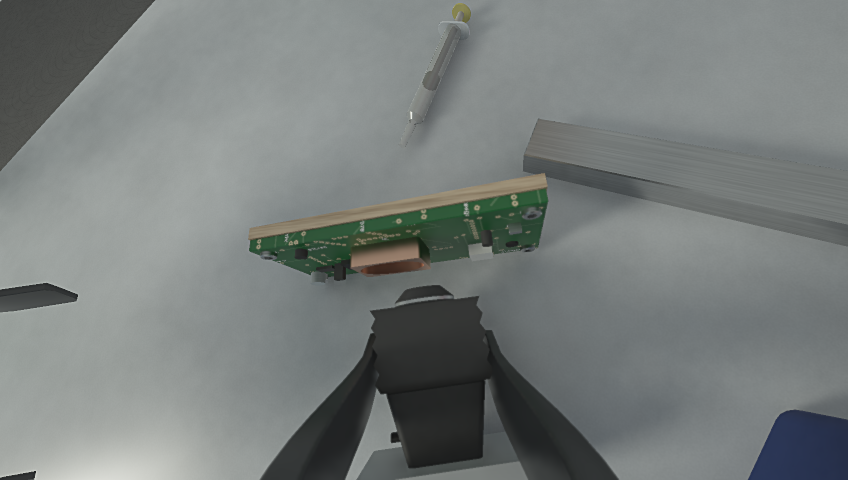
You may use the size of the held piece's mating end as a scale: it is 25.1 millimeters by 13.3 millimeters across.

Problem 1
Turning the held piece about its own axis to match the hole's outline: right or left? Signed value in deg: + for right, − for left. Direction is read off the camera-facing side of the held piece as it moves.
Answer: -14
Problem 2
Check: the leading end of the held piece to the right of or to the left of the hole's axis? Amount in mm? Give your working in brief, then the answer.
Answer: Tip at (422, 288), hole at (391, 268)
Gap along the axis ≈ 9.7 mm
Pushed straight in, it lands at (421, 266)
Its miss has a component of 29.5 px right
Scale that way ≈ 2.29 px/mm
Offset = 29.5 / 2.29 = 12.9 mm
So: 12.9 mm right
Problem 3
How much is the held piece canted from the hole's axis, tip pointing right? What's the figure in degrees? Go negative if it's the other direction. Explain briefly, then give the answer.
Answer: Tip at (422, 288)
50 mm back along its center line: (440, 419)
If it were straight, that would be at (431, 420)
The difference has a component of 8.9 px right
At about 2.67 px/mm, that's 8.9 / 2.67 = 3.3 mm
Its rear end leans asin(3.3 / 50) = 4° that way, so its tip points left
So: -4
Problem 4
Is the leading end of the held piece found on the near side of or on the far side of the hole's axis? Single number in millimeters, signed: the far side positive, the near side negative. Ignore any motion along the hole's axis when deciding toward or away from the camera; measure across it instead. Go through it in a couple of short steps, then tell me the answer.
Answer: Tip at (422, 288), hole at (391, 268)
Gap along the axis ≈ 9.7 mm
Pushed straight in, it lands at (421, 266)
Its miss has a component of 0.3 px to the near side
Scale that way ≈ 0.63 px/mm
Offset = 0.3 / 0.63 = 0.5 mm
So: -0.5
